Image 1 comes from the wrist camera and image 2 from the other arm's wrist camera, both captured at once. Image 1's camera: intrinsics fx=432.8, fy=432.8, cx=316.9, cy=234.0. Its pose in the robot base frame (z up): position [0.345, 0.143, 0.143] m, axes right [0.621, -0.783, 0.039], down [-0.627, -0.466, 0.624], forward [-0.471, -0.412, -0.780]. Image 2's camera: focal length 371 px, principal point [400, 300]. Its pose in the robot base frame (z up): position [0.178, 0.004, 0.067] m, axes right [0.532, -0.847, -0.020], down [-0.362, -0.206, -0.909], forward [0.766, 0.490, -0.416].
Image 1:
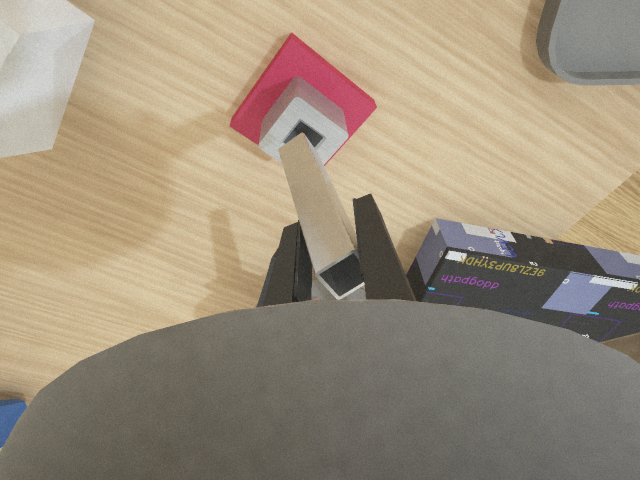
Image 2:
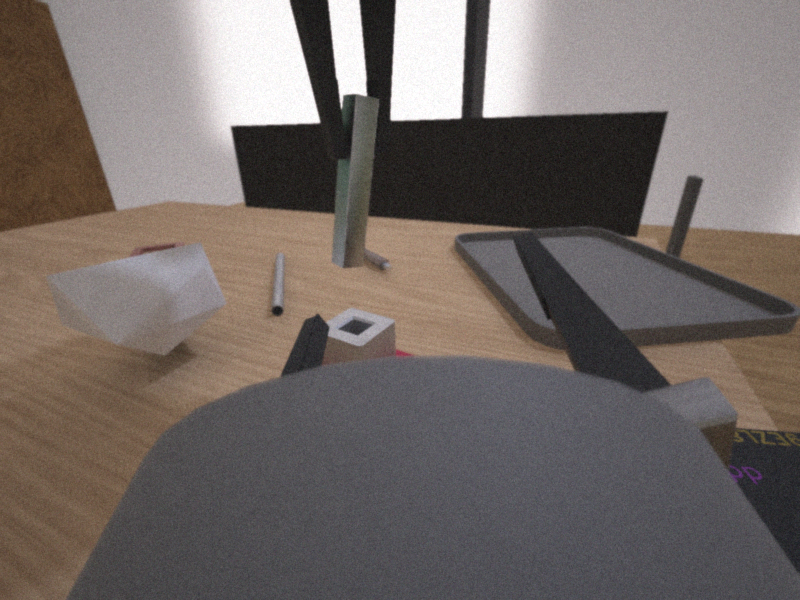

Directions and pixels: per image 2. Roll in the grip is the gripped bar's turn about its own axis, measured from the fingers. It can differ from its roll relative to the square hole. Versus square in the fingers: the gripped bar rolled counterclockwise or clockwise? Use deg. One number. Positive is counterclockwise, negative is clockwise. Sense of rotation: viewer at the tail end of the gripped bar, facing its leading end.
6
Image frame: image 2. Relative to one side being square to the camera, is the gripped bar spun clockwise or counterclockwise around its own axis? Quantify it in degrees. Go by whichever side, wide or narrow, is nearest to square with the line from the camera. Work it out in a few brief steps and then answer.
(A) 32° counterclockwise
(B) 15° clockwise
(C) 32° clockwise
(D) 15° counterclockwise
Across its leading end, its midline runs from [336, 265] to [357, 263]
Square to the camera, that would run from [335, 263] to [359, 265]
So it's rolled about 32° counterclockwise
Answer: A
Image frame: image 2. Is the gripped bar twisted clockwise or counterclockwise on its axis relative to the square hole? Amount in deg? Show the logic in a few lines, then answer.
Across its leading end, its midline runs from [336, 265] to [357, 263]
Matched to the square hole, that would run from [339, 266] to [354, 262]
So it's rolled about 19° clockwise
Answer: clockwise, 19°
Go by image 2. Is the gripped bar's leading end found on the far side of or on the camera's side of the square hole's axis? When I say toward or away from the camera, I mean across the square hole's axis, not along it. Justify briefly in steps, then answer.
Image 2: leading end at [347, 264], square hole at [355, 325]
Image 1: leading end at [298, 152], square hole at [303, 141]
Let g be the gap along the axis, d the offset away from image 2's camera, and s the offset to the right in image 2
s ≈ -1.4 mm
In image 2 it looks 25.9 mm out along the axis: 0.88 g + 0.47 d = 25.9
In image 1 it looks 3.5 mm out along the axis: 0.45 g - 0.89 d - 0.03 s = 3.5
Solving: g = 24.8 mm, d = 8.7 mm
Answer: far side
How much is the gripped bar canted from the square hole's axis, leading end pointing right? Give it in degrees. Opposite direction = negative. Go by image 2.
-9
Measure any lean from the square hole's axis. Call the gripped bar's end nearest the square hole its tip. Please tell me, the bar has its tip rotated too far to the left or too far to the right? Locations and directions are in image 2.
Too far to the left.
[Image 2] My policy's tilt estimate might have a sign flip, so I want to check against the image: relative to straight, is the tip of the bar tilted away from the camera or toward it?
The tip is tilted toward the camera.
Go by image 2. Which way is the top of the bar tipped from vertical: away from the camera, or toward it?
away
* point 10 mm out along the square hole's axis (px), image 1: [303, 153]
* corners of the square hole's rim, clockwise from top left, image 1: [300, 121], [323, 138], [306, 159], [283, 143]
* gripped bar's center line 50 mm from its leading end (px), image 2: [357, 136]
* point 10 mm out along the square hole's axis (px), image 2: [353, 304]
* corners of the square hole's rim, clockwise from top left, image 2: [336, 327], [353, 317], [373, 323], [357, 334]
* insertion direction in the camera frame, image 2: [0.02, 0.91, 0.42]
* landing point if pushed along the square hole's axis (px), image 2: [351, 316]
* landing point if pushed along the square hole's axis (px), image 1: [298, 120]
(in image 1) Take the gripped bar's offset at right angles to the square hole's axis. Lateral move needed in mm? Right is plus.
1.7 mm
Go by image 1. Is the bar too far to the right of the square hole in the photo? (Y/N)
N
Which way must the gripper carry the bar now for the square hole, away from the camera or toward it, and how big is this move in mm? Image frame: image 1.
Away from the camera, 8.4 mm.
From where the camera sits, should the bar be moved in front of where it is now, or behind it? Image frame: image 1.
behind
